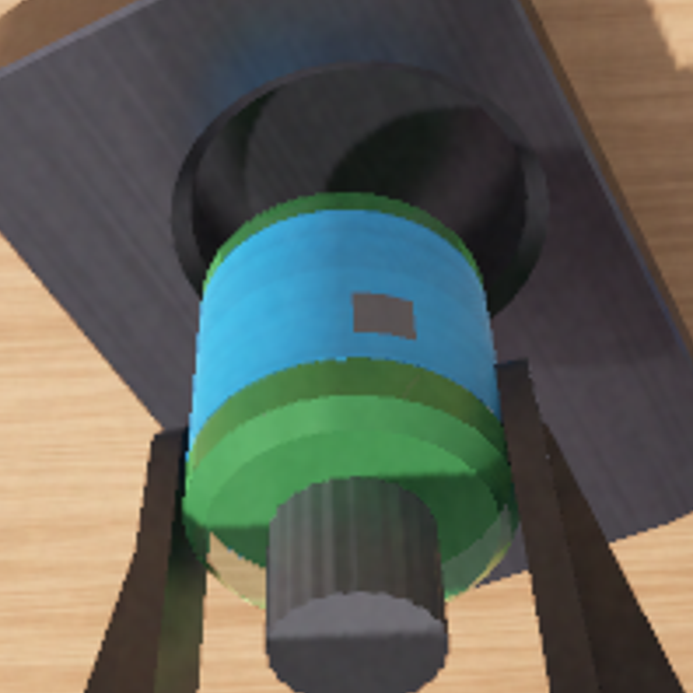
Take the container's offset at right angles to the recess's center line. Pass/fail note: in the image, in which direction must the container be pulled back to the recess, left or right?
Right
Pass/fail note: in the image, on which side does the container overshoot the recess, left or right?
Left
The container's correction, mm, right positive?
2 mm
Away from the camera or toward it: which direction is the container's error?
Away from the camera.
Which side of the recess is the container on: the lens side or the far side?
the far side
